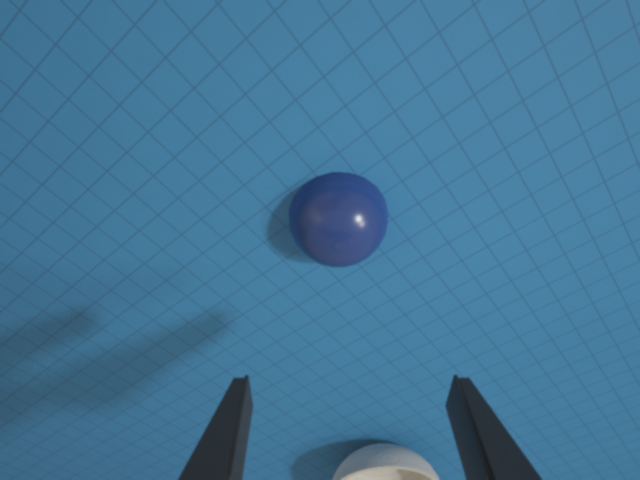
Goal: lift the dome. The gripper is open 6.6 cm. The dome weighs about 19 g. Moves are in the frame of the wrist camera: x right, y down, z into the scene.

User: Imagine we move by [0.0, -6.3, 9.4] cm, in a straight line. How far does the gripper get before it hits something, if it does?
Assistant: About 9.1 cm
